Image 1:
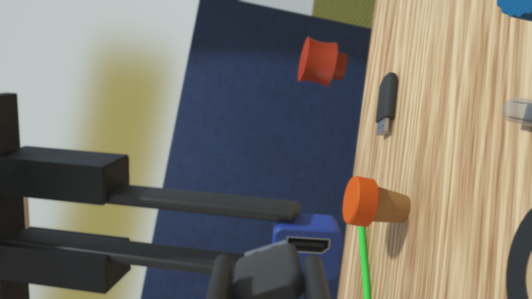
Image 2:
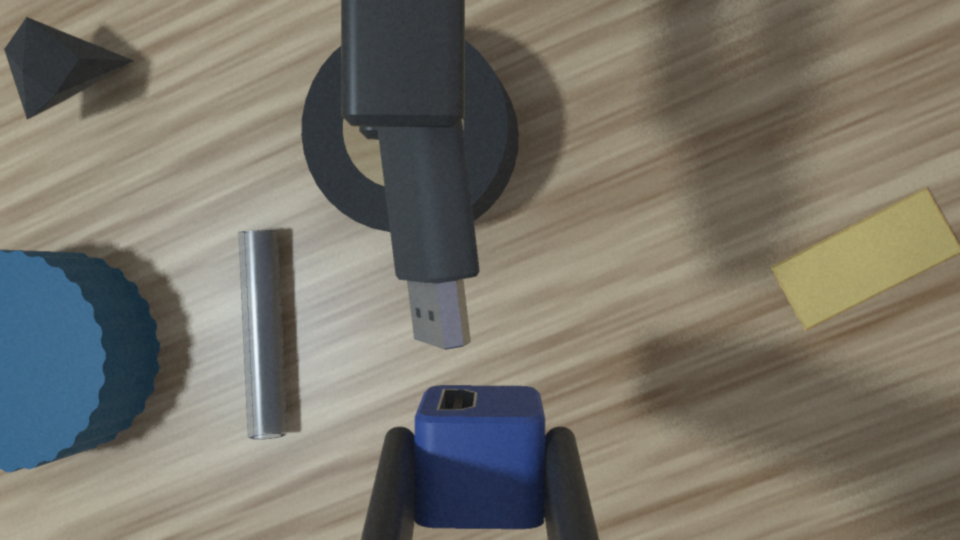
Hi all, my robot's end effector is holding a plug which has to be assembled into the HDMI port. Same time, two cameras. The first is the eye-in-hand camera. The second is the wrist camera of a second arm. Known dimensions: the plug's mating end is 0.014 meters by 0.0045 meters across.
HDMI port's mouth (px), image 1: (308, 245)
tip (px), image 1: (267, 252)
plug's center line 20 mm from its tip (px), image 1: (267, 272)
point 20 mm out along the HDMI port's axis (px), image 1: (312, 270)
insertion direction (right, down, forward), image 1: [0.01, -0.22, 0.98]
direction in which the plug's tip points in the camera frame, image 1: [-0.01, -0.10, 1.00]
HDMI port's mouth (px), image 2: (458, 399)
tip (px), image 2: (443, 342)
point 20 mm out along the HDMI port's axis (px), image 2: (458, 270)
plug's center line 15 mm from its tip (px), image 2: (430, 234)
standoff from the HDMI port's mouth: 11.0 mm
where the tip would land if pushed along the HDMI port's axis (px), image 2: (443, 421)
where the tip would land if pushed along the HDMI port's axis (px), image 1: (267, 239)

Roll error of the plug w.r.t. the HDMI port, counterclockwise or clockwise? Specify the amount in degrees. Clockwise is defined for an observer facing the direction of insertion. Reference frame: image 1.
22° counterclockwise

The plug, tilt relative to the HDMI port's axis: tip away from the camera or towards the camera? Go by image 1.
away

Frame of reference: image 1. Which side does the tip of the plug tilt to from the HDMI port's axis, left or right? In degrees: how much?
1° left

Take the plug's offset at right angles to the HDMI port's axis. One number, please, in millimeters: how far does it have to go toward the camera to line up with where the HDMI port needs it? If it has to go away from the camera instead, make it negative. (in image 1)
-3.6 mm

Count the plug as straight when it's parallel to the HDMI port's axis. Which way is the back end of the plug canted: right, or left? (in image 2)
It's canted left.
